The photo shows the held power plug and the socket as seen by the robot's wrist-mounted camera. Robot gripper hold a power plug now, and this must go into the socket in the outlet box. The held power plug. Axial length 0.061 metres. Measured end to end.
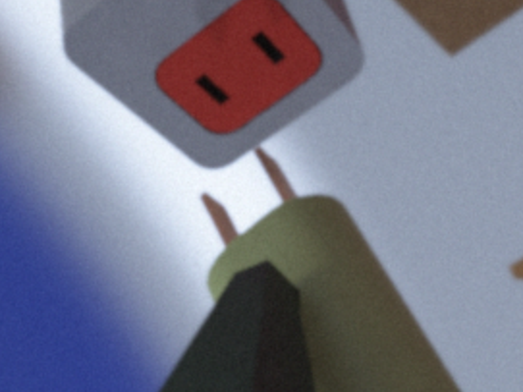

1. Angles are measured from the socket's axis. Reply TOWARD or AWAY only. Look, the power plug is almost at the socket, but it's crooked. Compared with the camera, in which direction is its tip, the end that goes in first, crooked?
TOWARD

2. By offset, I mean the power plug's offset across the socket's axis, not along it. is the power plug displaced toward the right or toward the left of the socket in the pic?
toward the left

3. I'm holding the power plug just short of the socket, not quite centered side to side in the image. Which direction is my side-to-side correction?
Rightward.

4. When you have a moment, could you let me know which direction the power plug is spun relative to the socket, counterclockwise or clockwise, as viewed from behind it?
Clockwise

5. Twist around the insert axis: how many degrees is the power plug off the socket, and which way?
3°, clockwise

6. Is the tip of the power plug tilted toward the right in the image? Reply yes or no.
no

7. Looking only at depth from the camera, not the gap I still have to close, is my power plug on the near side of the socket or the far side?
It's on the far side.
